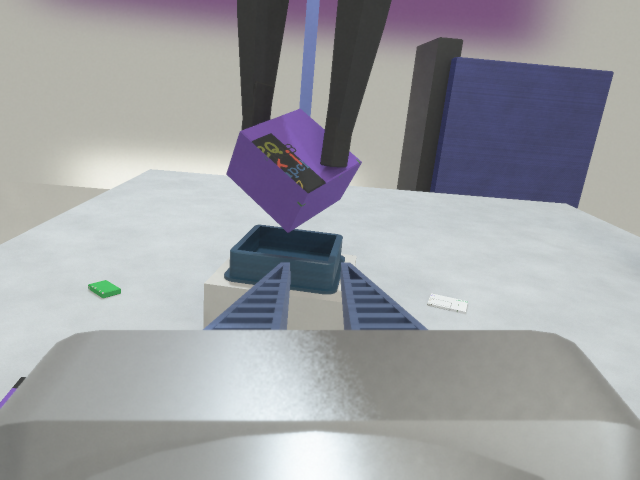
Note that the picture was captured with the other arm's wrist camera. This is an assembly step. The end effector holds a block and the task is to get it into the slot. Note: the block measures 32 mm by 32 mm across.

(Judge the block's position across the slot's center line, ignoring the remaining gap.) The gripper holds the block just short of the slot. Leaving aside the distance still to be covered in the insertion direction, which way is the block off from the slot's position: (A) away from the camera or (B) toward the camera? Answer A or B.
B
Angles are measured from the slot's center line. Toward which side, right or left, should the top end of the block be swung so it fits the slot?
left
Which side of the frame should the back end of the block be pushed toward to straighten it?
Left
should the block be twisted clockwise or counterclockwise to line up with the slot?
counterclockwise
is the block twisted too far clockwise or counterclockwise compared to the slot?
clockwise
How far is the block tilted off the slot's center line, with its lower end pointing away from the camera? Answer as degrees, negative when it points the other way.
30.9
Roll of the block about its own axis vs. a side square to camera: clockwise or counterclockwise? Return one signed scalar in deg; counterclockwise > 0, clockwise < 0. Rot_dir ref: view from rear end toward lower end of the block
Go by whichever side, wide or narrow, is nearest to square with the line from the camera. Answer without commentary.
-26.2
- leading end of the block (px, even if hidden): [285, 188]
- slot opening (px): [290, 242]
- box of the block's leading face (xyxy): [227, 150, 338, 232]
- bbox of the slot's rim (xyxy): [237, 226, 336, 261]
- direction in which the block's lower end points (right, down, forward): [-0.36, 0.60, 0.71]
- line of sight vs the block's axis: 49.3 degrees
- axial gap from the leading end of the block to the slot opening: 24.2 mm
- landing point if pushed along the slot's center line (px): [281, 248]
